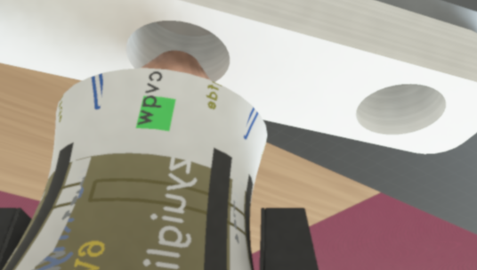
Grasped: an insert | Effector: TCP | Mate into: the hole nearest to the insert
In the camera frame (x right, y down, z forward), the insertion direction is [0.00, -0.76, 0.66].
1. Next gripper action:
It's lined up and straight, so slide it straight in.

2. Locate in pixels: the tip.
(177, 64)

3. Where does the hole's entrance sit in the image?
(178, 57)

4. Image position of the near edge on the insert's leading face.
(180, 51)

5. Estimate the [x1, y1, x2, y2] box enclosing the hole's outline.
[126, 20, 229, 88]

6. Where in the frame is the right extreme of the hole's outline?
(229, 66)

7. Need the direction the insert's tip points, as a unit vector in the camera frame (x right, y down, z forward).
[0.00, -0.76, 0.65]

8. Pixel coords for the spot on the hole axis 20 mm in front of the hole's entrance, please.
(165, 124)

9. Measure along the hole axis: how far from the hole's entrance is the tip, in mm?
2.4 mm

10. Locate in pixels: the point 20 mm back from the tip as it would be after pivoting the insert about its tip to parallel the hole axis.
(164, 134)

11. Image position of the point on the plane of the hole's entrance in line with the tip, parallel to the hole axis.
(179, 57)

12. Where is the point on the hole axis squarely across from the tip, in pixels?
(177, 64)

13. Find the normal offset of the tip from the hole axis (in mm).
0.1 mm
